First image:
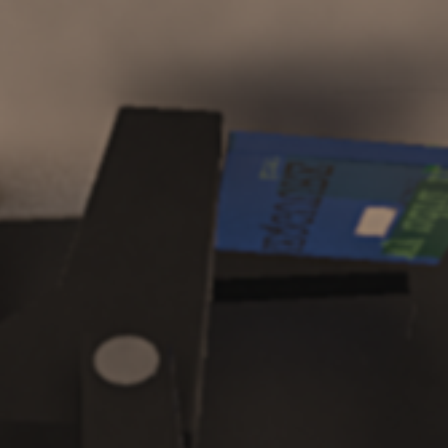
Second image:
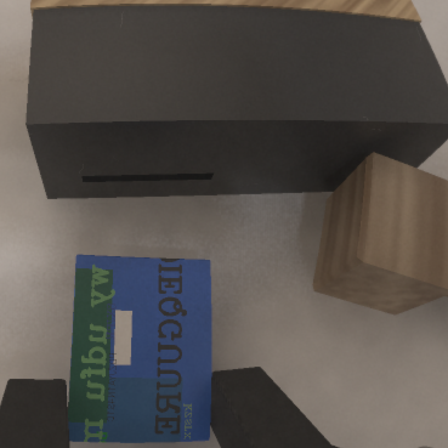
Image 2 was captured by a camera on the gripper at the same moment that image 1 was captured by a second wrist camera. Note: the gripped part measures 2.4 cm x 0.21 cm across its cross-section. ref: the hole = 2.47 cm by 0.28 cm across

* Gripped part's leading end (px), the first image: (323, 246)
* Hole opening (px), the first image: (301, 286)
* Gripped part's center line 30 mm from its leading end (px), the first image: (361, 157)
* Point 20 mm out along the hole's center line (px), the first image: (313, 246)
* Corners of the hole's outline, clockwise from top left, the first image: (192, 279), (408, 270), (410, 294), (193, 304)
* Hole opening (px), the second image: (148, 177)
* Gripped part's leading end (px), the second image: (143, 258)
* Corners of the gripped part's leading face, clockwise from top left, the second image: (76, 254), (210, 259), (206, 262), (75, 256)
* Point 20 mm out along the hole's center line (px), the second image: (153, 283)
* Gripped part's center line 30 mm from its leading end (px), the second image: (139, 430)
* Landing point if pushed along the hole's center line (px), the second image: (140, 180)
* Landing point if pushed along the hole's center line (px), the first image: (313, 277)
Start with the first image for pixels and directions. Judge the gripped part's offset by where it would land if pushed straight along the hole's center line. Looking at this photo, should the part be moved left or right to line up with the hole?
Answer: It should be moved left.
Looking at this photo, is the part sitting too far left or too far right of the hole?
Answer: It's sitting too far right.
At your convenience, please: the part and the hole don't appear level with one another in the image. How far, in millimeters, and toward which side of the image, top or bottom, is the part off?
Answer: Toward the top, 1 mm
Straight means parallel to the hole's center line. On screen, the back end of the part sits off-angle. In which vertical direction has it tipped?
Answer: Up
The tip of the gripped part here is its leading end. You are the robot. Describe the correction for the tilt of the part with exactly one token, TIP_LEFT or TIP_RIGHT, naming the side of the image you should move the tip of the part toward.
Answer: TIP_RIGHT
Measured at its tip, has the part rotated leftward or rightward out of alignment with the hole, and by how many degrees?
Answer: Leftward, 2°
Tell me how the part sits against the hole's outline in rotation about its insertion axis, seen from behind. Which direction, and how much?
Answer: Clockwise, 6 degrees
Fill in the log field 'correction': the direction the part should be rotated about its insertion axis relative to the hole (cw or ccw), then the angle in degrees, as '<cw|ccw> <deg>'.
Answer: ccw 6
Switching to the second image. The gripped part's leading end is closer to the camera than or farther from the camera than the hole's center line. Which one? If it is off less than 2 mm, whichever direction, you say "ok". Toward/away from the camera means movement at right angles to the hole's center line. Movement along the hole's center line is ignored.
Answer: ok
